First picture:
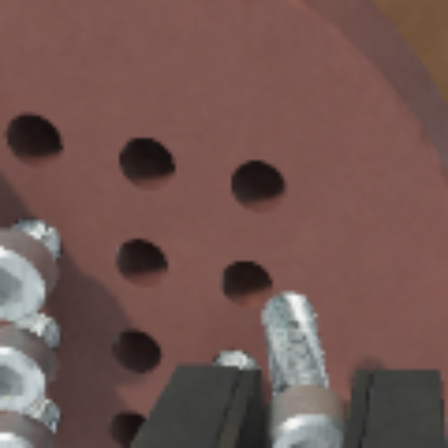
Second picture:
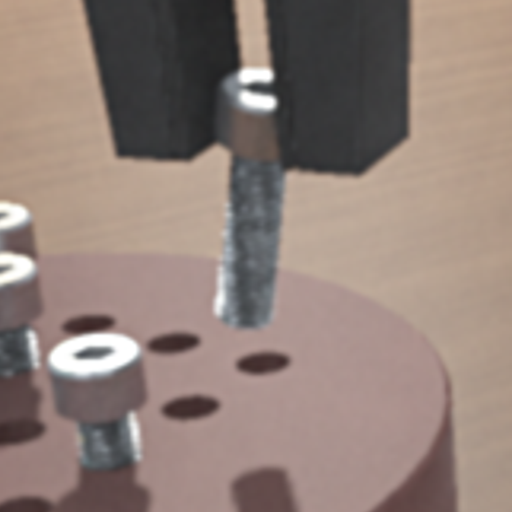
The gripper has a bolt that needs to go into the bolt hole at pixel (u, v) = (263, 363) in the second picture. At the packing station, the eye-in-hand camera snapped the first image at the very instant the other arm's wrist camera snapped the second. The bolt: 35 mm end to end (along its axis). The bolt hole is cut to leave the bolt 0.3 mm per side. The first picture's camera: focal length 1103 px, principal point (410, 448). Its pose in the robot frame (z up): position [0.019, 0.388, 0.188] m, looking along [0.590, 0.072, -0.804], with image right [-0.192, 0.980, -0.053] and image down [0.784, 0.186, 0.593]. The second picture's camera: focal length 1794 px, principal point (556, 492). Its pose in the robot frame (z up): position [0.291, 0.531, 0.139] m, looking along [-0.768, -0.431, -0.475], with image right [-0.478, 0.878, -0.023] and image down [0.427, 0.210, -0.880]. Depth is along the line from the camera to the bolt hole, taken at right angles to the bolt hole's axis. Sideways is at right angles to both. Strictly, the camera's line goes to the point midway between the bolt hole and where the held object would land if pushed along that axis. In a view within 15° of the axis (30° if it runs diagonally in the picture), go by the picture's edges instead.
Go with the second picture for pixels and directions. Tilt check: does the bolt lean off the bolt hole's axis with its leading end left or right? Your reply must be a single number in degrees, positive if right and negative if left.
-10

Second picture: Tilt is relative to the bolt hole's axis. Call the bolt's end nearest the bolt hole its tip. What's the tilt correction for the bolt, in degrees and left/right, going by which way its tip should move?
10° right
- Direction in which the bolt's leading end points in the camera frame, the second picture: [-0.18, 0.80, 0.57]

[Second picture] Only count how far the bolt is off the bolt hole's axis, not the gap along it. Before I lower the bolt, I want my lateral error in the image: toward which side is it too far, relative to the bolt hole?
The left.
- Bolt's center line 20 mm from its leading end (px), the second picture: (256, 190)
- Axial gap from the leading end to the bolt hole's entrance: 14.0 mm

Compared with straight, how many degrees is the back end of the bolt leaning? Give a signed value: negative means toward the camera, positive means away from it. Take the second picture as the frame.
-9°

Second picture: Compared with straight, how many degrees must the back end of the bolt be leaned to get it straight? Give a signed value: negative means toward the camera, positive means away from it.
+9°
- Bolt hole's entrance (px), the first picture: (258, 187)
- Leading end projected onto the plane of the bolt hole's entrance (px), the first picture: (300, 271)
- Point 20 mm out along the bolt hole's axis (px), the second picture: (249, 239)
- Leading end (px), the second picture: (245, 317)
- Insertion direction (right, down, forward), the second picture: [0.02, 0.88, 0.47]
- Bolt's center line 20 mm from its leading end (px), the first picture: (300, 389)
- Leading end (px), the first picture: (288, 313)
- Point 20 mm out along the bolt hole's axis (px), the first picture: (235, 243)
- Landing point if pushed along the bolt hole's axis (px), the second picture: (255, 406)

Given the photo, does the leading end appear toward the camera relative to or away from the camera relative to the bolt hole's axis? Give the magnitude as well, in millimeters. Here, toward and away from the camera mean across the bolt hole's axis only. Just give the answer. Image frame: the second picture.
Toward, 15.5 mm

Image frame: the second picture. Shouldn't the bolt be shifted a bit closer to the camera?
No
